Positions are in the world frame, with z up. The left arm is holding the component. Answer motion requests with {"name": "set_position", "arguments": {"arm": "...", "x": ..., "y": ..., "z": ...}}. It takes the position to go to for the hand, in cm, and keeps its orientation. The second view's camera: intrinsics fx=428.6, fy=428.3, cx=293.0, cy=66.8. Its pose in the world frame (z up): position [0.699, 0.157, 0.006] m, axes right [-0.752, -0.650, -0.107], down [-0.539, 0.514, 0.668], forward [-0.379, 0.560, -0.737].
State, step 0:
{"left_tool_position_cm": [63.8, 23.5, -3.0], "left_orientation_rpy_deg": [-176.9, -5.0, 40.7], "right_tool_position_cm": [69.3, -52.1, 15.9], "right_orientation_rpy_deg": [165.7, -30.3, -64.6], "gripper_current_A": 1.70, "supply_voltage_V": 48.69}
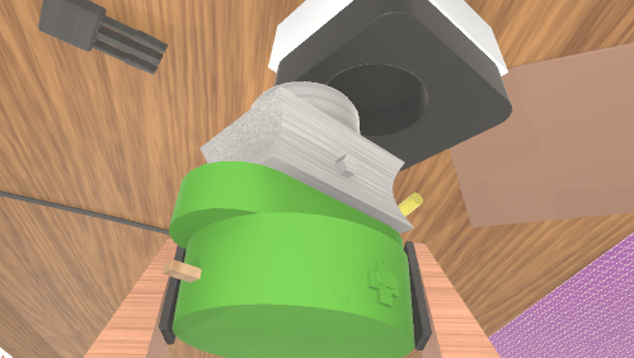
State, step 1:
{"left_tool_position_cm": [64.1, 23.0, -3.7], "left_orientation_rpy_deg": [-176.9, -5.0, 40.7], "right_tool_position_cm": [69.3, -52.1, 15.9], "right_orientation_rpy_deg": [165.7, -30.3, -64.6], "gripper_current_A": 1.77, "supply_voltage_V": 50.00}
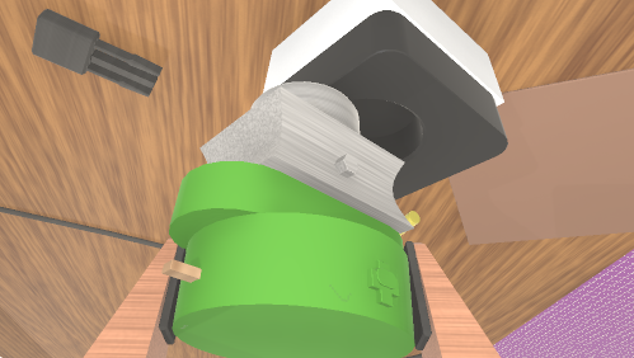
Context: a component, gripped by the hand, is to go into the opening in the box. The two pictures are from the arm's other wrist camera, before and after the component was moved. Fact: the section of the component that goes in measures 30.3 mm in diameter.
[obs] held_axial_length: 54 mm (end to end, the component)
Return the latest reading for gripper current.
1.77 A
